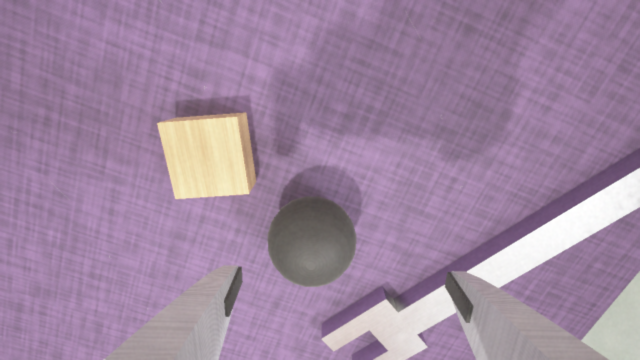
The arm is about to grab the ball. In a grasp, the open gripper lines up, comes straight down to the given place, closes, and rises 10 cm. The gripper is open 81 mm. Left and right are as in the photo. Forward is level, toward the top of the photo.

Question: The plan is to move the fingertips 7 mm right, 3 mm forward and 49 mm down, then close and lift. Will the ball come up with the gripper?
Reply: No.
